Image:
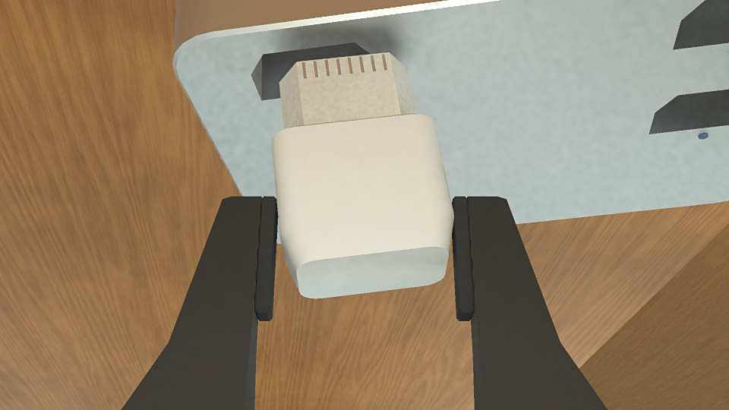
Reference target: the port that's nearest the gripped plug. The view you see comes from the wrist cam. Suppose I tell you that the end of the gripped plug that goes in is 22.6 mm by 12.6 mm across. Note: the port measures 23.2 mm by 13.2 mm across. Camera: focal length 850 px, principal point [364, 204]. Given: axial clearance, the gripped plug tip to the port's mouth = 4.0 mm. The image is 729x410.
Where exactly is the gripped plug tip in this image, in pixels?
[343, 79]

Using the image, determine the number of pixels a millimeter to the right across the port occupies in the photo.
5.5

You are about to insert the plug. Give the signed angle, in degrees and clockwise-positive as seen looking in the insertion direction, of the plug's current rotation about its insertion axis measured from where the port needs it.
+8°

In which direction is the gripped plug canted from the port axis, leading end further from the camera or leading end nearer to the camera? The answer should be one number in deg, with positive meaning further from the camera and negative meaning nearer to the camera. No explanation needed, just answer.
1

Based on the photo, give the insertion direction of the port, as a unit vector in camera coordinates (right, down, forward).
[-0.05, -0.87, 0.48]

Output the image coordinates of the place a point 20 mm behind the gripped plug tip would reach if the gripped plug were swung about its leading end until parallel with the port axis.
[348, 177]

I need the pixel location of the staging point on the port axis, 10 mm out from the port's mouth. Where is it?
[316, 117]

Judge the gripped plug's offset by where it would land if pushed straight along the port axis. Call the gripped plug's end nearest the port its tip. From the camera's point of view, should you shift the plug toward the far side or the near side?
The far side

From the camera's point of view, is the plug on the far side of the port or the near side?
The near side

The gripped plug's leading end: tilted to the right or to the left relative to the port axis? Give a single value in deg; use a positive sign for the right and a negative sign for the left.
-5

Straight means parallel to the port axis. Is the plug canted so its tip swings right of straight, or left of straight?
Left

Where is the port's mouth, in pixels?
[315, 71]

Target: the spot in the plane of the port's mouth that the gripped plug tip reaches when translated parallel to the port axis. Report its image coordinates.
[342, 61]
